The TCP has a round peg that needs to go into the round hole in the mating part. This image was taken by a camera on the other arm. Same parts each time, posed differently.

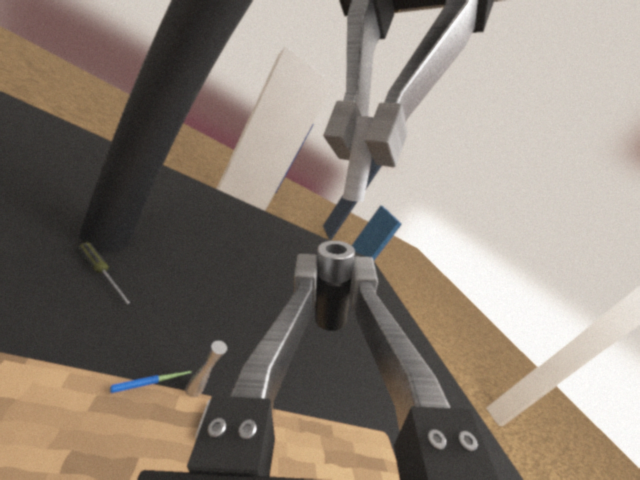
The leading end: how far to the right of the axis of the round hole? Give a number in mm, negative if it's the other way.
6.0
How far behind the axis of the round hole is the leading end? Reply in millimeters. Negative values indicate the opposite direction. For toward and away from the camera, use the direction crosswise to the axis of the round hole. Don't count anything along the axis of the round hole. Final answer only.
10.1
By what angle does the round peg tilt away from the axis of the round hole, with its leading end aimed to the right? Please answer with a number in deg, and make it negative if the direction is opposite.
-5.0
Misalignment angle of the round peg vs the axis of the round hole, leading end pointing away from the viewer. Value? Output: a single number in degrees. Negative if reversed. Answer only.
-9.3
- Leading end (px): [352, 199]
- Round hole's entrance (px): [336, 248]

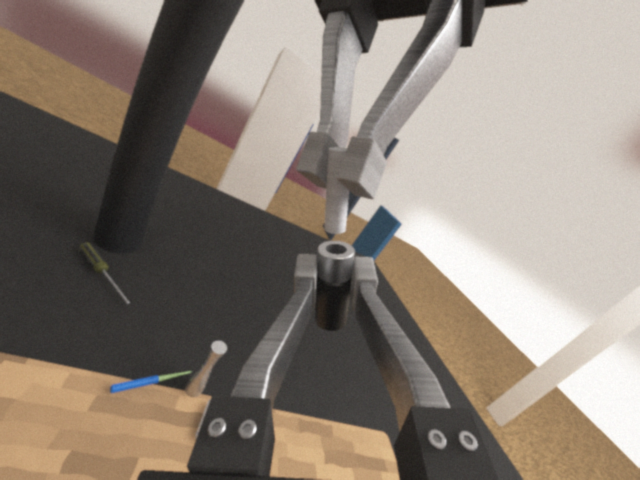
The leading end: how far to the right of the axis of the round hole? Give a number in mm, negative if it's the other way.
-1.5
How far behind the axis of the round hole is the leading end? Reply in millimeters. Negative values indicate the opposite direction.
-0.2
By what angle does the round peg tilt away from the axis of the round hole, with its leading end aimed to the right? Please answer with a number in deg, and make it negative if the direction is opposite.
0.0
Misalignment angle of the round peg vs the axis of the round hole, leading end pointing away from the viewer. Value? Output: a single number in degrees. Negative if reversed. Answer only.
0.0
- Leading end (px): [334, 229]
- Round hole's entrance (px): [336, 248]

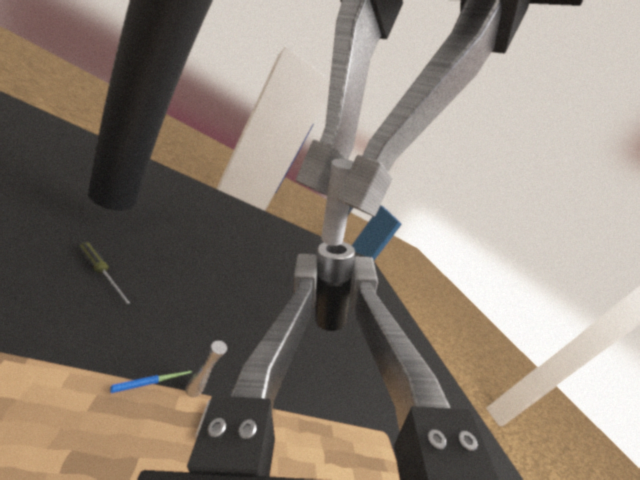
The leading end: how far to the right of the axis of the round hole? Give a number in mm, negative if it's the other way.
-2.4
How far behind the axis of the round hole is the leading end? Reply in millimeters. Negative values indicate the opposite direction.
-4.6
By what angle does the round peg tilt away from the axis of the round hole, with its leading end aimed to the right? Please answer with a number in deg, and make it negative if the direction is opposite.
-4.5
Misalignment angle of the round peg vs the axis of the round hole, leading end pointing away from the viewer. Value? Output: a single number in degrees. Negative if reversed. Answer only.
9.7
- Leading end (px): [332, 238]
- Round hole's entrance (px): [336, 248]

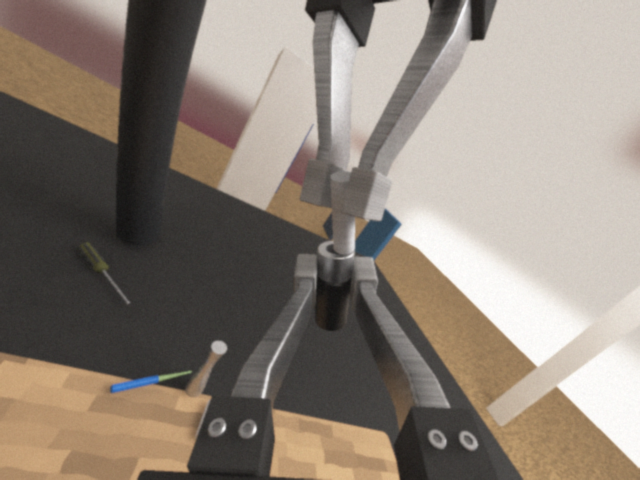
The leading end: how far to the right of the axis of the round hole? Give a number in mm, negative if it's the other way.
3.8
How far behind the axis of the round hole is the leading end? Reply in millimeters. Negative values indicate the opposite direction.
-2.4
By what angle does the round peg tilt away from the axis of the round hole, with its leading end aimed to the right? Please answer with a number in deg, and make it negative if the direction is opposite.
5.1
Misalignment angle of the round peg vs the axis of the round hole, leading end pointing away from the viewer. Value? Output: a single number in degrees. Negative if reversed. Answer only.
10.9
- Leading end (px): [344, 247]
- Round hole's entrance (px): [336, 248]

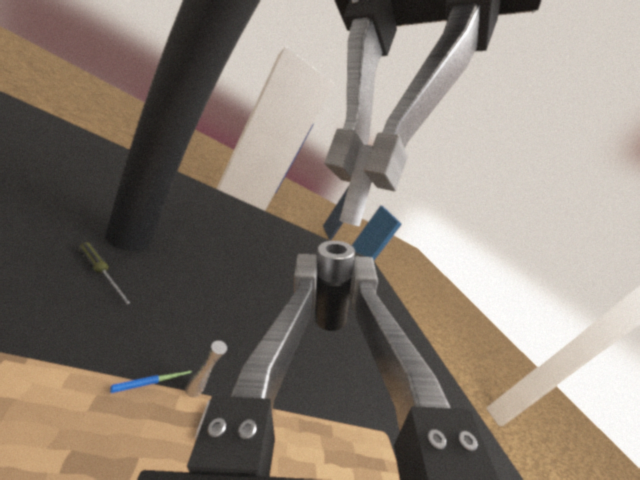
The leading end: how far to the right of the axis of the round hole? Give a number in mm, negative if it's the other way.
5.5
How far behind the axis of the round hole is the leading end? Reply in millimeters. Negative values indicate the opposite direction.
5.7
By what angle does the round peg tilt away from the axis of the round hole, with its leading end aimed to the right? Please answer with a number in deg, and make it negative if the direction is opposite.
-10.2
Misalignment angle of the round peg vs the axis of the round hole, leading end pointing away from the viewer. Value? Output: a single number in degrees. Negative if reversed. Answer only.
-17.5
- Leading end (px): [349, 222]
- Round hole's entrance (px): [336, 248]

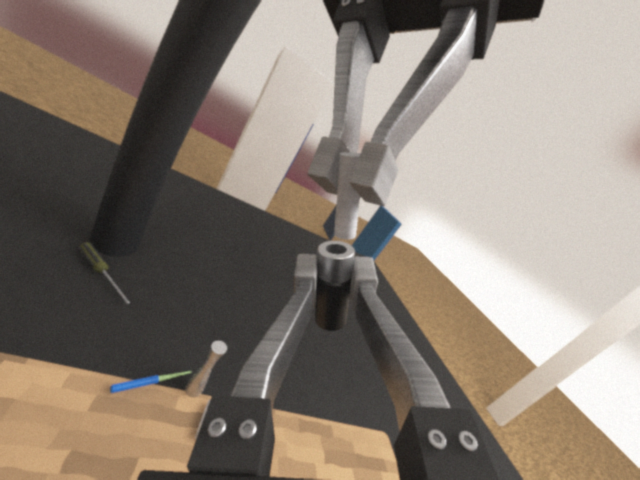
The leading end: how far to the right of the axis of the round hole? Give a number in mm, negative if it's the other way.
3.6
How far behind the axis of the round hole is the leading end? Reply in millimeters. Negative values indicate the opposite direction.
-2.1
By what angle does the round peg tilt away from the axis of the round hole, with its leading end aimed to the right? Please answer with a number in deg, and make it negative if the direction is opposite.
0.0
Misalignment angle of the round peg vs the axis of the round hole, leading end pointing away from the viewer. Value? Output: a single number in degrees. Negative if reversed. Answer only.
0.0
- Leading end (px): [344, 234]
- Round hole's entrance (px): [336, 248]

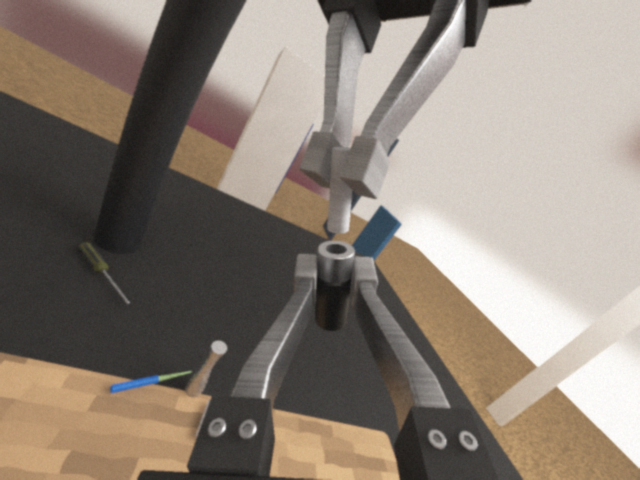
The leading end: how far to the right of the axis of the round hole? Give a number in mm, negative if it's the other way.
0.0
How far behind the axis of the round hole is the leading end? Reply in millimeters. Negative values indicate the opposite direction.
0.0
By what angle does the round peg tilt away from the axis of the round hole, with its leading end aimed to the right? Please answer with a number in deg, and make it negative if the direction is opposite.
0.0
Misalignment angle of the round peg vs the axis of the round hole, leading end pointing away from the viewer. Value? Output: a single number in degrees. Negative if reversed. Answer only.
0.0
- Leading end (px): [337, 228]
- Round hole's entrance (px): [336, 248]

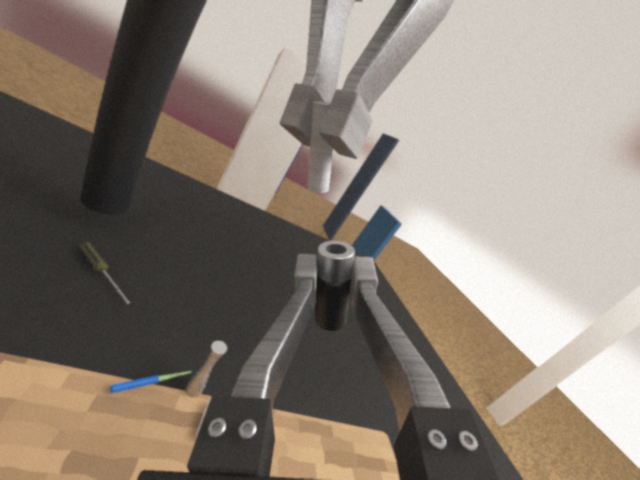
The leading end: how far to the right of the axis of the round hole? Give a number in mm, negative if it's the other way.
-10.9
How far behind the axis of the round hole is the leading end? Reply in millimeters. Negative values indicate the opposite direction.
8.6
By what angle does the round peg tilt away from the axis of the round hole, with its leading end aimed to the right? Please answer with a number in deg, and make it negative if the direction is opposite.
-2.8
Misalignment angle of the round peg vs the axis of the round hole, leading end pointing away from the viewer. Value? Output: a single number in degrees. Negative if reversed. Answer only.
5.6
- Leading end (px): [317, 188]
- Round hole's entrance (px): [336, 248]
